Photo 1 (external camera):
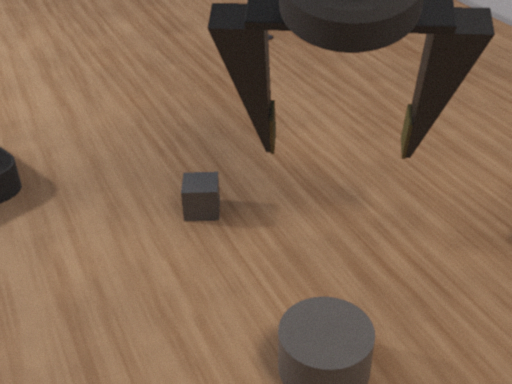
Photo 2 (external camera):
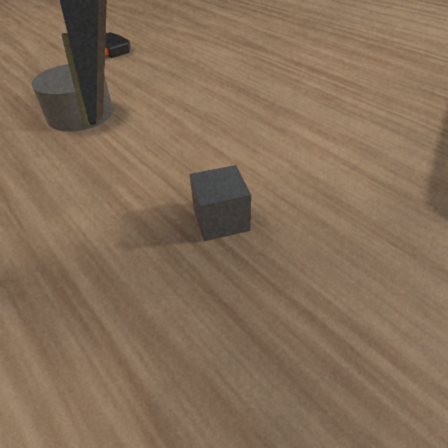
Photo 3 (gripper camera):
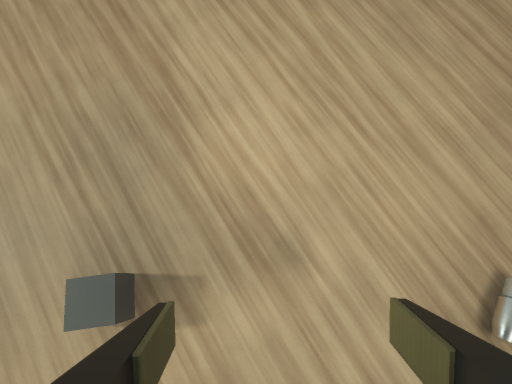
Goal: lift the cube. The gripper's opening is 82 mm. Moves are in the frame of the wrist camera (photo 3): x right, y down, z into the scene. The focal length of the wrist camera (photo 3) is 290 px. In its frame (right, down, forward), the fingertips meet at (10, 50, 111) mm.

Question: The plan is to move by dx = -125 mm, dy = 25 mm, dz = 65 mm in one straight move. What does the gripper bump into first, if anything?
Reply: The cube

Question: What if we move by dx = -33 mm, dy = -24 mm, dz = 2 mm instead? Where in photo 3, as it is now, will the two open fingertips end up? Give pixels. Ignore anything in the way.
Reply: (90, 258) and (301, 255)

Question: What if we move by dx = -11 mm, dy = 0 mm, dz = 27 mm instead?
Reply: (167, 297) and (339, 294)

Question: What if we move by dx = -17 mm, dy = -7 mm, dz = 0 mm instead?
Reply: (131, 305) and (345, 301)

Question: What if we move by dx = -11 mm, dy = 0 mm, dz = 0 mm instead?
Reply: (146, 322) and (360, 319)
